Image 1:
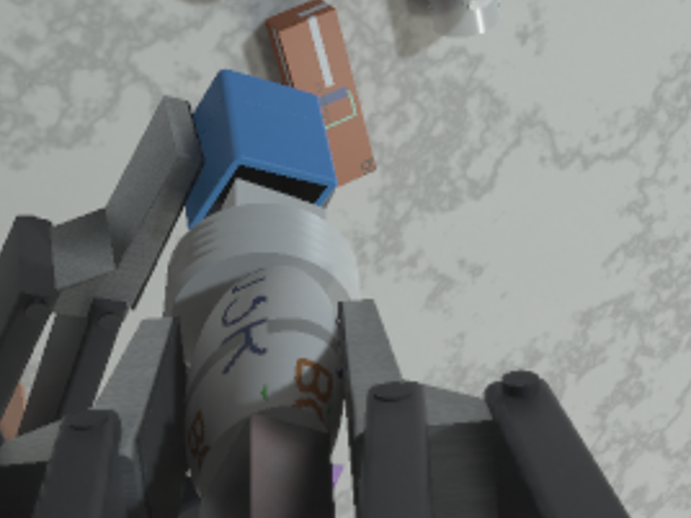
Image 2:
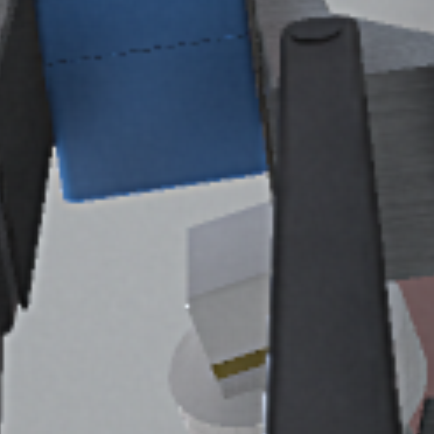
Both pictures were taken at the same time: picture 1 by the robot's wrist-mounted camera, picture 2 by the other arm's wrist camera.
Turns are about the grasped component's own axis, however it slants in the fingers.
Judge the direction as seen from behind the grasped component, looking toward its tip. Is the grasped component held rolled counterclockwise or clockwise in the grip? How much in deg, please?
28° clockwise
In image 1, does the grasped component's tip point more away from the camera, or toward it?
away
